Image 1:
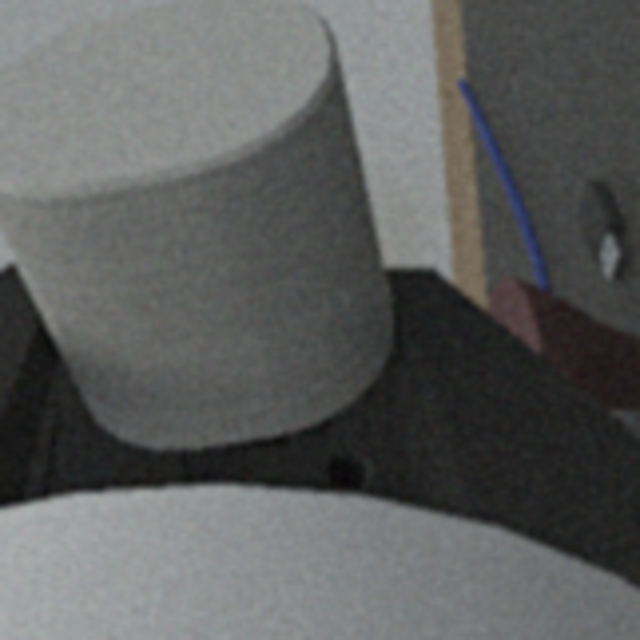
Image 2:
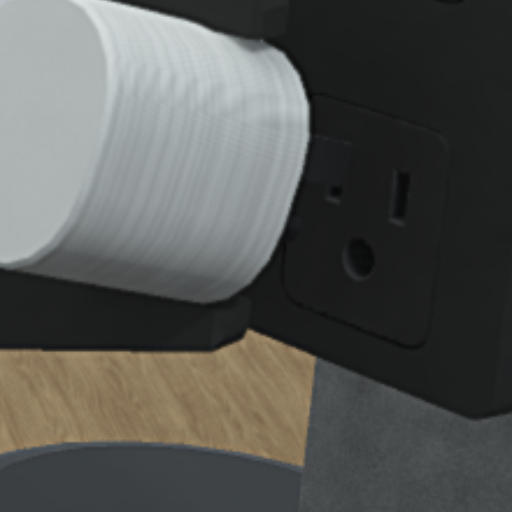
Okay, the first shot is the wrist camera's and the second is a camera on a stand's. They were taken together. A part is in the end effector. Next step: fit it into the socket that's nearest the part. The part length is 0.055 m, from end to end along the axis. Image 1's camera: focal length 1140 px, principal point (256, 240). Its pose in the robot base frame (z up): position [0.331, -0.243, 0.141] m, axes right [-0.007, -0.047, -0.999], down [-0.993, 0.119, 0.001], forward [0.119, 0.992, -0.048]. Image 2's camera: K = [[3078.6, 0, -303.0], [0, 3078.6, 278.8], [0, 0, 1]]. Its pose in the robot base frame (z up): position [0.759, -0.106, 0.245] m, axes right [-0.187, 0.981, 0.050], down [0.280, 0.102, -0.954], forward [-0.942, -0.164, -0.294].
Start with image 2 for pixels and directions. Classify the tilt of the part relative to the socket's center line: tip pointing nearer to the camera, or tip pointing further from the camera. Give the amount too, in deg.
Further, 4 degrees
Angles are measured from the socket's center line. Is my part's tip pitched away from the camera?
Yes.
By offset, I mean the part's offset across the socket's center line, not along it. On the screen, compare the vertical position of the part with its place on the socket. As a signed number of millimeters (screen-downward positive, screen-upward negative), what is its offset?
-6.0 mm
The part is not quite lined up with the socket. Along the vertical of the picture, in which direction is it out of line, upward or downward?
Upward
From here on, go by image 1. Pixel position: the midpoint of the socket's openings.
(305, 470)
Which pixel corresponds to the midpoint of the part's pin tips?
(268, 432)
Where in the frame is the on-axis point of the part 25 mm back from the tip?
(220, 295)
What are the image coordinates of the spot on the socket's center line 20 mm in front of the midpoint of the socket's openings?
(314, 366)
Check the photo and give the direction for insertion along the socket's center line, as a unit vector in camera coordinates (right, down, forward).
[-0.03, 0.78, 0.62]
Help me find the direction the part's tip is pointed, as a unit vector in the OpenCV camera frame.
[0.23, 0.74, 0.64]
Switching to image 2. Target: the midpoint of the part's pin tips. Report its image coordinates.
(303, 187)
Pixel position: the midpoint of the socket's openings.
(362, 220)
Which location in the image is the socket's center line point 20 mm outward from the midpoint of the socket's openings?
(262, 236)
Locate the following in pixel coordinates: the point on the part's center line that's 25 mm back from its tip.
(179, 160)
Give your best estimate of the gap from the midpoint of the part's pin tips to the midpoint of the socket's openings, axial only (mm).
10.5 mm
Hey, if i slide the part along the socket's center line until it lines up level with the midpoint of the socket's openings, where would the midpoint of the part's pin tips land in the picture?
(355, 179)
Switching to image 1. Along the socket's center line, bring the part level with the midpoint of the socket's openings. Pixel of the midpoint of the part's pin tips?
(265, 484)
